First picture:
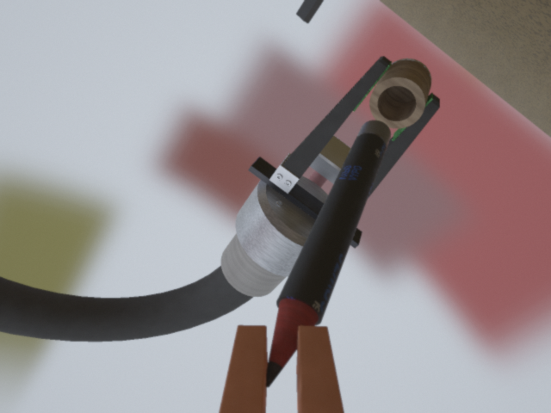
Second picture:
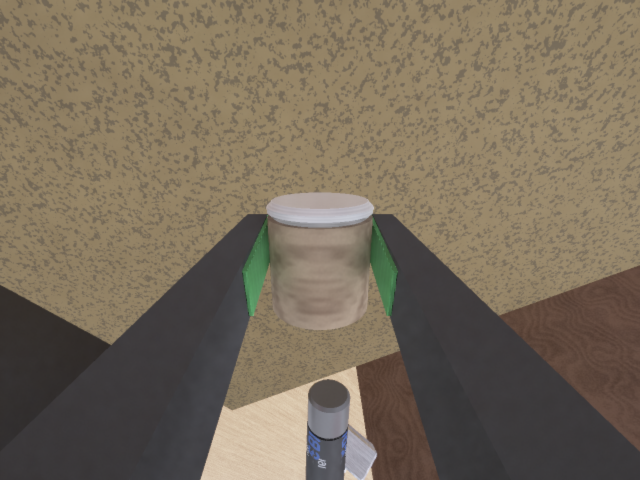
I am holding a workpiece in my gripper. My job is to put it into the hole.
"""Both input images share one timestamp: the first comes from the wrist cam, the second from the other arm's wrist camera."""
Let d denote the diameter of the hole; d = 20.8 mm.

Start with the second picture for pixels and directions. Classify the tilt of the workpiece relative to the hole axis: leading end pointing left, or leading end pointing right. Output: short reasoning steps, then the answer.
Leading end at (329, 392)
30 mm back along its center line: (325, 457)
If it were straight, that would be at (328, 452)
The difference has a component of 2.8 px left
At about 2.6 px/mm, that's 2.8 / 2.6 = 1.1 mm
Its tail end leans asin(1.1 / 30) = 2° that way, so its leading end points right
Answer: right
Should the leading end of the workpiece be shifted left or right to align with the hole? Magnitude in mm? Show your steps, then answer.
Leading end at (329, 392), hole at (319, 301)
Gap along the axis ≈ 36.0 mm
Pushed straight in, it lands at (330, 303)
Its miss has a component of 10.5 px right
Scale that way ≈ 3.15 px/mm
Offset = 10.5 / 3.15 = 3.3 mm
Answer: left, 3.3 mm
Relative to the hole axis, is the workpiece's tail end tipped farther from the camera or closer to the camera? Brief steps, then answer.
Leading end at (329, 392)
30 mm back along its center line: (325, 457)
If it were straight, that would be at (328, 452)
The difference has a component of 5.1 px closer to the camera
At about 2.73 px/mm, that's 5.1 / 2.73 = 1.9 mm
Its tail end leans asin(1.9 / 30) = 4° that way, so its leading end points farther from the camera
Answer: closer
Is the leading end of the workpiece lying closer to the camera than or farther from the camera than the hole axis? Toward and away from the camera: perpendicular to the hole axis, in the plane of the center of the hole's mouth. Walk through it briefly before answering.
The second picture: leading end at (329, 392), hole at (319, 301)
The first picture: leading end at (375, 132), hole at (396, 104)
Let g be the gap along the axis, d the offset away from the second picture's camera, and s the offset to the right in the second picture
s ≈ 3.3 mm
In the second picture it looks 31.7 mm out along the axis: 0.86 g - 0.51 d + 0.01 s = 31.7
In the first picture it looks 15.5 mm out along the axis: 0.42 g - 0.87 d - 0.26 s = 15.5
Solving: g = 36.0 mm, d = -1.4 mm
Answer: closer
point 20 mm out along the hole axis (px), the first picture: (389, 120)
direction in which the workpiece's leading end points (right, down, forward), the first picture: [0.40, -0.66, 0.64]
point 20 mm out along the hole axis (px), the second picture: (319, 352)
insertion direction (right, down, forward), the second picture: [0.00, -0.95, -0.31]
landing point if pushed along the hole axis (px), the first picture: (390, 102)
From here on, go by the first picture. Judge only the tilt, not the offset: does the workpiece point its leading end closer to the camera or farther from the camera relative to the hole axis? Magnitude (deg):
closer, 4 degrees
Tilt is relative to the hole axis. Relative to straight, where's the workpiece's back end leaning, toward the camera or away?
It's leaning away from the camera.
